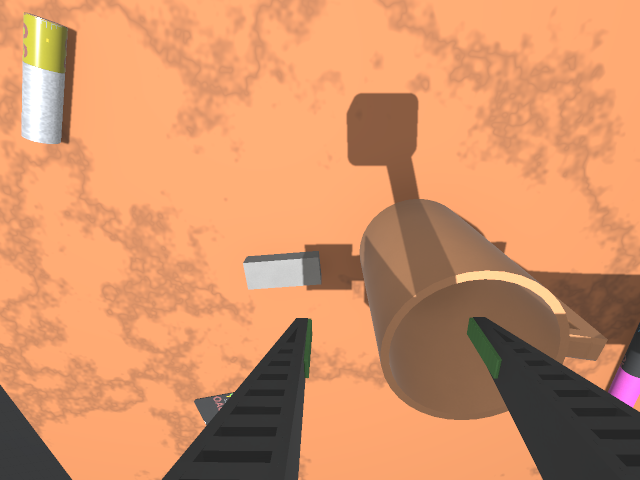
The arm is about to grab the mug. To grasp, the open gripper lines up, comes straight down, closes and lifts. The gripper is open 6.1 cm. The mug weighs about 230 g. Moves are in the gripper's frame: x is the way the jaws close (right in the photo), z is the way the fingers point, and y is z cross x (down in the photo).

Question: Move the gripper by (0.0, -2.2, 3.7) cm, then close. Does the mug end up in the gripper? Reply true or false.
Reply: false

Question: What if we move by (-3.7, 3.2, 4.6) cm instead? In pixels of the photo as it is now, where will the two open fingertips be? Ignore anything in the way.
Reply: (252, 324) and (360, 323)

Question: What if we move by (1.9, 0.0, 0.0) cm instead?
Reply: (359, 325) and (516, 325)
